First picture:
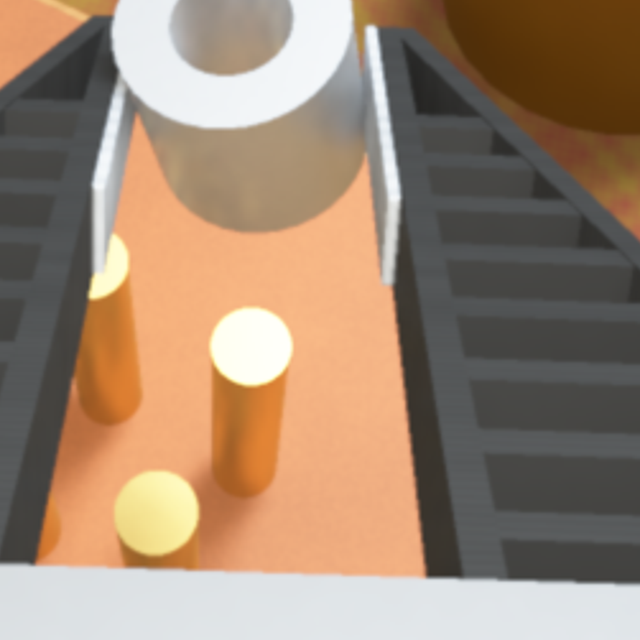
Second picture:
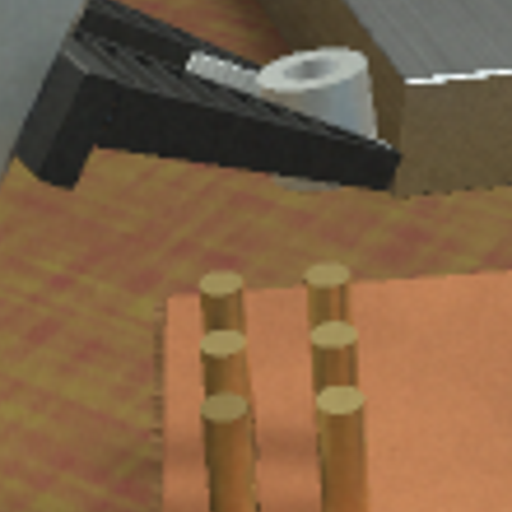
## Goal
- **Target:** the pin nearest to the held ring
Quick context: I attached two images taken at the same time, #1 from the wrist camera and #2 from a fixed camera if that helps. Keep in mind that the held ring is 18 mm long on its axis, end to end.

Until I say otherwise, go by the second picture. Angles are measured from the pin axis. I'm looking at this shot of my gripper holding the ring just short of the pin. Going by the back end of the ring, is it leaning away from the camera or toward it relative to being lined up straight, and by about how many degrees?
Away from the camera, 8°

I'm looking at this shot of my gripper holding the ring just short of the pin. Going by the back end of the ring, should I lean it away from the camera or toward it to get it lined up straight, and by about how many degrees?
Toward the camera, 8°

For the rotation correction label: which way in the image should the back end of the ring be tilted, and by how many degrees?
Right, 5°

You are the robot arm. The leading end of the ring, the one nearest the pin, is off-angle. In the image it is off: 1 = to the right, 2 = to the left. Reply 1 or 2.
1

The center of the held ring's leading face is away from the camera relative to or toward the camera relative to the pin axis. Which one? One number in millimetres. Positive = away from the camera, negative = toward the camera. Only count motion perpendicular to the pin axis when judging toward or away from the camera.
0.0
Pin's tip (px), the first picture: (251, 346)
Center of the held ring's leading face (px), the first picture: (263, 138)
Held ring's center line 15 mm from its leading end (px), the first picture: (236, 41)
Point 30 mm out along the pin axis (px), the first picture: (258, 223)
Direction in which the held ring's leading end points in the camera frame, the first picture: [0.11, 0.51, 0.85]
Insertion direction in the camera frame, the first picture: [-0.05, 0.52, 0.85]
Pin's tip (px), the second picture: (340, 399)
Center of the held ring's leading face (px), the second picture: (326, 171)
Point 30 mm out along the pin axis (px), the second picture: (331, 254)
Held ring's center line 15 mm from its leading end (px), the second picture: (313, 84)
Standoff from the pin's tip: 46.0 mm
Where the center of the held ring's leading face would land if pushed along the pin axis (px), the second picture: (339, 399)
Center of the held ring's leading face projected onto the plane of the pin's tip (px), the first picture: (251, 346)
